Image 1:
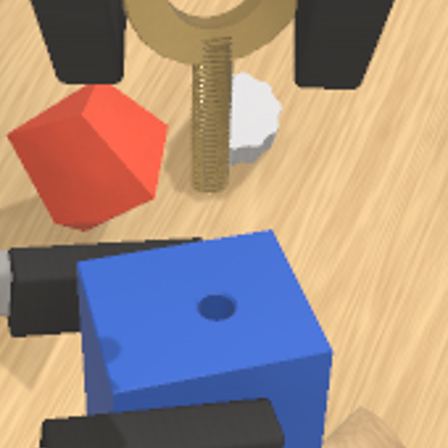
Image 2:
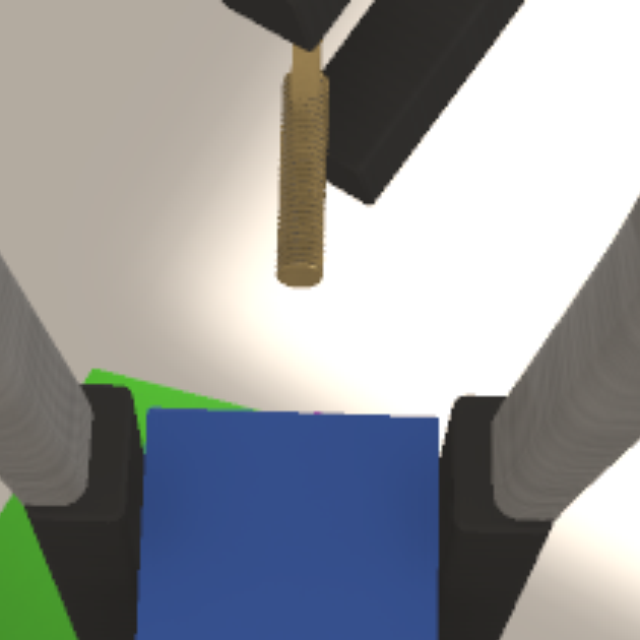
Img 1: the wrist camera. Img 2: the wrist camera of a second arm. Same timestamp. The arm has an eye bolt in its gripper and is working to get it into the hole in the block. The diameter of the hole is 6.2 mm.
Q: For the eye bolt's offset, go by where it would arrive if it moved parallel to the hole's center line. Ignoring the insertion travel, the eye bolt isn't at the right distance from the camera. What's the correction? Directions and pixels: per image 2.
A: Move it farther from the camera.
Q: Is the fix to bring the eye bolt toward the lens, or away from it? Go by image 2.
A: Away from the lens, 1.5 mm.
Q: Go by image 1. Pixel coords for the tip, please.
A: (209, 183)
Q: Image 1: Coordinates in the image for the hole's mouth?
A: (216, 305)
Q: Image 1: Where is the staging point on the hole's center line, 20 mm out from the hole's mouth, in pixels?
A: (218, 212)
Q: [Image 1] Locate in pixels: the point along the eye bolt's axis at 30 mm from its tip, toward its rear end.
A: (214, 12)
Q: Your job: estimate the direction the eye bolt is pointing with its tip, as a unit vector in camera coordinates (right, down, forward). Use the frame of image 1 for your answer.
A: [-0.01, 0.81, 0.59]
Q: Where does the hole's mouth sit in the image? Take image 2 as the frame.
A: (299, 478)
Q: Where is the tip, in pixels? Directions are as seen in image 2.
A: (299, 277)
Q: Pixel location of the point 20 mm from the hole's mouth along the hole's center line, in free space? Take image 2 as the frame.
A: (304, 324)
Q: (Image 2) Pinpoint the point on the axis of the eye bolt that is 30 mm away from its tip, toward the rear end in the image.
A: (306, 60)
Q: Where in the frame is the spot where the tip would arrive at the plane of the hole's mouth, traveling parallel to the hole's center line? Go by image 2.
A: (294, 473)
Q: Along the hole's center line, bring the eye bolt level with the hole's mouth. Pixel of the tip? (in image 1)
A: (206, 303)
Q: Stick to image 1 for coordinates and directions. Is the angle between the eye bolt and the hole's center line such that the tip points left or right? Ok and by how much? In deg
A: 0°
